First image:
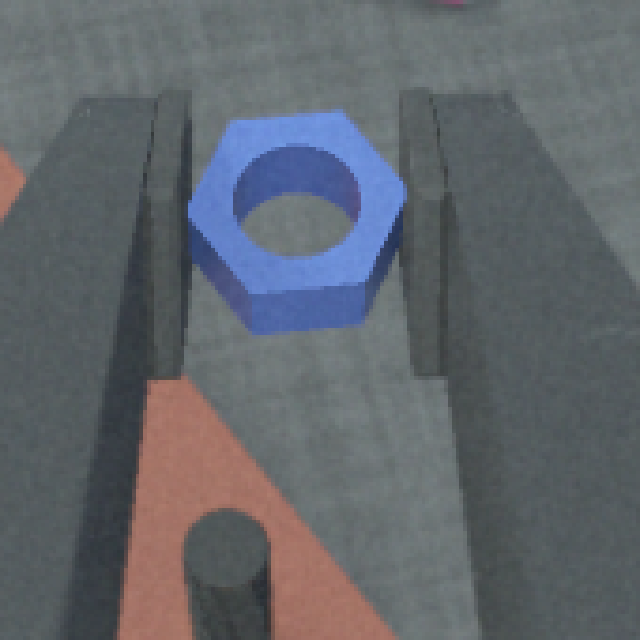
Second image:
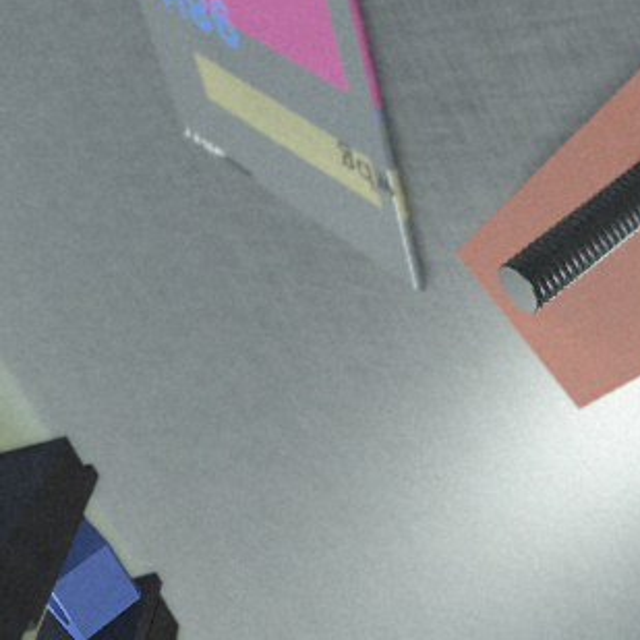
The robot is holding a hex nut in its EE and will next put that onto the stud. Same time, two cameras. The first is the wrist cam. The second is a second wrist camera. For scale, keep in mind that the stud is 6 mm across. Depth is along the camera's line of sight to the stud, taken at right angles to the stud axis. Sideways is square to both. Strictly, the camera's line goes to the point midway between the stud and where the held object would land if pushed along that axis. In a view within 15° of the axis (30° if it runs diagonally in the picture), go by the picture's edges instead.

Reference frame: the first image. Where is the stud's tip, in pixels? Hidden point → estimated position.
(225, 548)
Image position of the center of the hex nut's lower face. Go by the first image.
(297, 247)
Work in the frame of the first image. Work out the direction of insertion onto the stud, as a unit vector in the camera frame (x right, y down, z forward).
[-0.01, 0.45, 0.90]
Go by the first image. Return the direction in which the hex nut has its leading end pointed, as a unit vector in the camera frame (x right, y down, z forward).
[-0.01, 0.45, 0.90]
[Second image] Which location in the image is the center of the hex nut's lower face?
(102, 549)
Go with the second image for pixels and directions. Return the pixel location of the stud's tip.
(517, 289)
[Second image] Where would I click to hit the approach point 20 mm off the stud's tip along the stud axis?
(359, 412)
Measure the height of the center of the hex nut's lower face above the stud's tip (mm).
44 mm
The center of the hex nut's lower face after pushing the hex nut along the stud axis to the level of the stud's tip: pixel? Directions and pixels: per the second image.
(502, 249)
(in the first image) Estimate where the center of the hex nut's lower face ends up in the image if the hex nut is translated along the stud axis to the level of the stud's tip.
(299, 547)
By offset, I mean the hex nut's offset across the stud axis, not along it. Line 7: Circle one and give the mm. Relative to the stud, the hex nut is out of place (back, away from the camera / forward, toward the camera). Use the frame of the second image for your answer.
Forward, toward the camera, 3 mm
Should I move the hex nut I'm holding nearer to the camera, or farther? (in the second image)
I should move it farther.
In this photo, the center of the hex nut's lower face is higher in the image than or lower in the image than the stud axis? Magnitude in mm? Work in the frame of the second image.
higher, 4 mm
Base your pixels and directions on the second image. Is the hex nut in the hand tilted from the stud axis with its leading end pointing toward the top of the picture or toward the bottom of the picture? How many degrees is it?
0.0°
